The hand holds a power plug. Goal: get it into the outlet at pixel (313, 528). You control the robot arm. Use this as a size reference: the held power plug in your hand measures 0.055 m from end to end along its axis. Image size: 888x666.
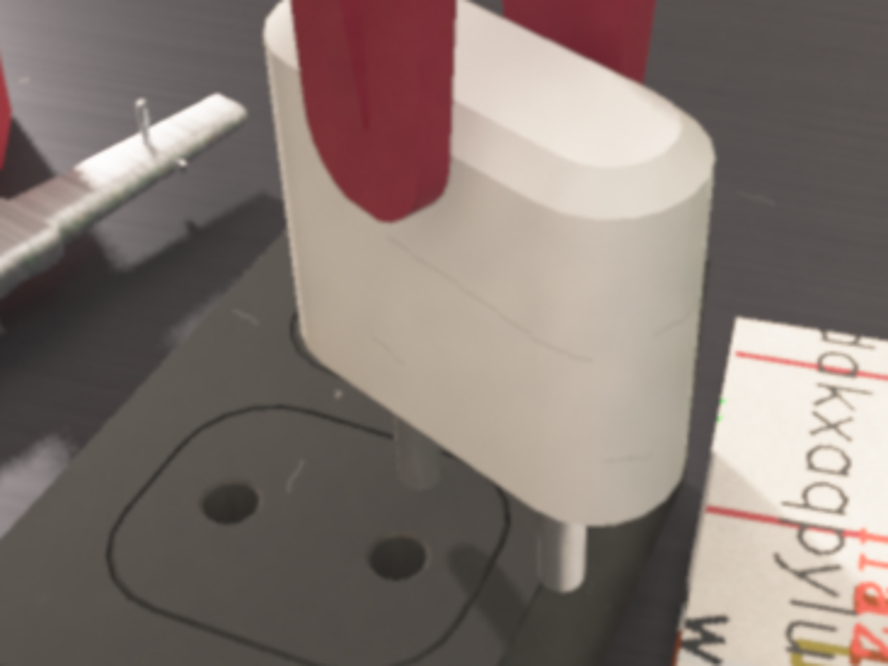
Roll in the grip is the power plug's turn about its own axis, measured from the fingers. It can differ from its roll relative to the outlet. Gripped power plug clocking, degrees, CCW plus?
+6°
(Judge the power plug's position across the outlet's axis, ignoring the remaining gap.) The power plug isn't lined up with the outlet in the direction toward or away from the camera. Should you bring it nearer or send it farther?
Farther
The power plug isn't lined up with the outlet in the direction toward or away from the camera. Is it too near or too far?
Too near
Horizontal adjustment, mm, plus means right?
-17.4 mm
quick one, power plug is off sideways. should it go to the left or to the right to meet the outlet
to the left
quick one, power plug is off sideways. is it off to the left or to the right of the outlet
to the right
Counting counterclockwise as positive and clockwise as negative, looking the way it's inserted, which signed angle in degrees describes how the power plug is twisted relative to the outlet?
-20°
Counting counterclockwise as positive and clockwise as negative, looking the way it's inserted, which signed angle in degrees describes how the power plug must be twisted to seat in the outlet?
20°
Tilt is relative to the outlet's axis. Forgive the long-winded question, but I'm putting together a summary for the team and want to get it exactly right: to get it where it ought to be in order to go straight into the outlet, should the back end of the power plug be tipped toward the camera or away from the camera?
Away
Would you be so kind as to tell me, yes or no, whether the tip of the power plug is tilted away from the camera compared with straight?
Yes
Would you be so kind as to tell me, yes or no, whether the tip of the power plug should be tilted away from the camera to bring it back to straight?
No
